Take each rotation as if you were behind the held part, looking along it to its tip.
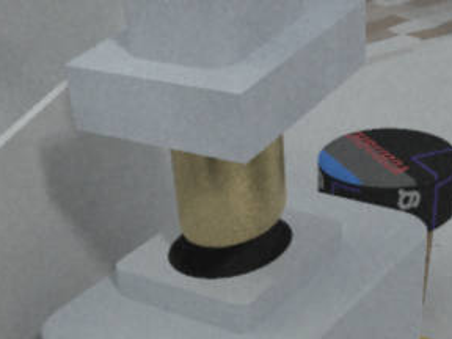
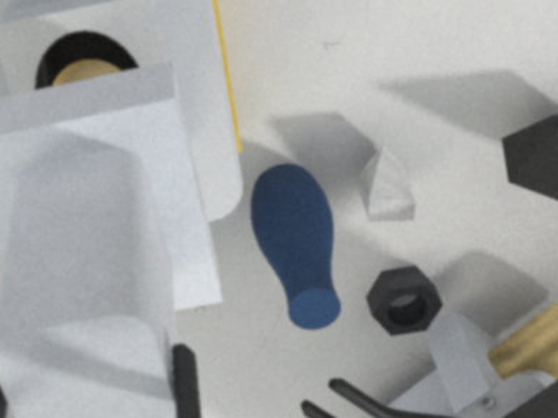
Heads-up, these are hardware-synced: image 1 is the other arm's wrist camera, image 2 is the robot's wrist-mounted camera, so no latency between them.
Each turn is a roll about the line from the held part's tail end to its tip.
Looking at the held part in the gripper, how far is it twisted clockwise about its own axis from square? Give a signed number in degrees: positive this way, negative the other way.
-10
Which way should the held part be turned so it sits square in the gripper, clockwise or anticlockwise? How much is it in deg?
10° clockwise
